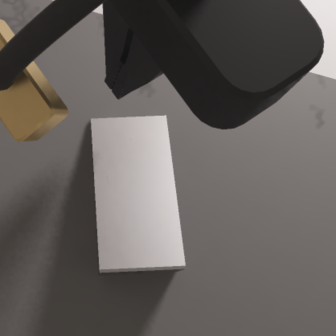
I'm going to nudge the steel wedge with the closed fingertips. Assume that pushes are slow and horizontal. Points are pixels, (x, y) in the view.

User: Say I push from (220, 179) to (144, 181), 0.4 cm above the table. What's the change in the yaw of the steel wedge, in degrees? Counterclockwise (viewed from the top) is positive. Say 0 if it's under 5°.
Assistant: 27
